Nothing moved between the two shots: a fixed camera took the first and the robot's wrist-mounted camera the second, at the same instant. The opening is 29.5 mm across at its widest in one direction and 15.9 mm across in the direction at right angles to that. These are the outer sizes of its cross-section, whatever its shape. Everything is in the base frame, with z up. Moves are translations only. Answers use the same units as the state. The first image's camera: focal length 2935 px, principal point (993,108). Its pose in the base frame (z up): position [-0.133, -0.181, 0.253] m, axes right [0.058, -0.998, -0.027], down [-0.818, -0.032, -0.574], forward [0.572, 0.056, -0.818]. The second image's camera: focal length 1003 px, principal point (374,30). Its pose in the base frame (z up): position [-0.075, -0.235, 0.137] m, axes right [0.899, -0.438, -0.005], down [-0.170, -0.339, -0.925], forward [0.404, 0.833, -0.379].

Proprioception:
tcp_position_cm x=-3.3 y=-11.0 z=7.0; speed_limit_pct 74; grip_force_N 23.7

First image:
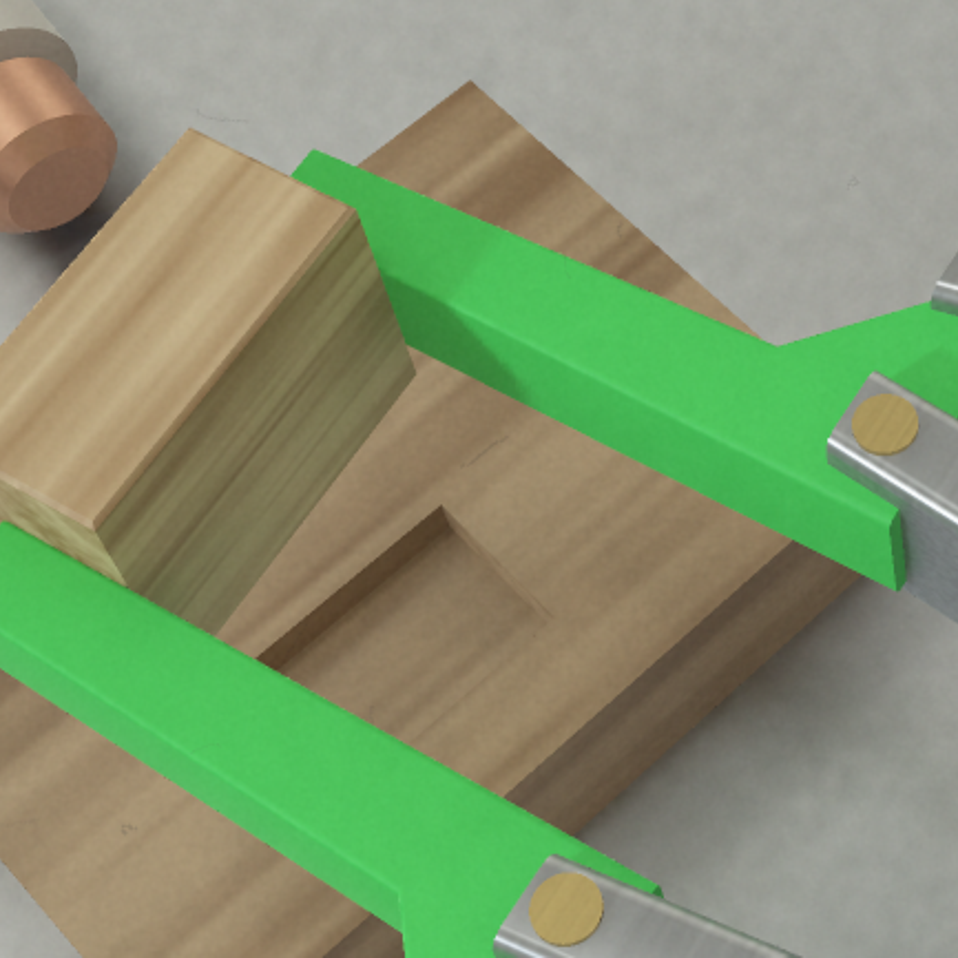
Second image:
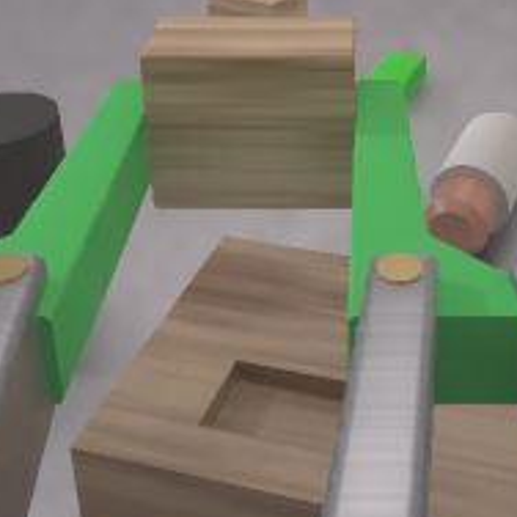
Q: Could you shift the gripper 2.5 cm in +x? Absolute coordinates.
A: x=-0.8 y=-11.0 z=7.0
